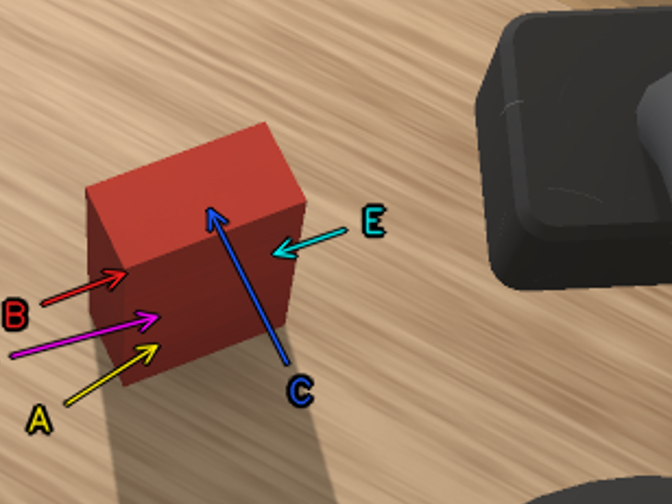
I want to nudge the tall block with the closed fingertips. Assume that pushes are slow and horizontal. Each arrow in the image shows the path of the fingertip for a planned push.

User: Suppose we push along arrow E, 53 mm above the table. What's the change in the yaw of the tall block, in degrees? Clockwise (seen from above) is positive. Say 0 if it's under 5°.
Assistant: 14
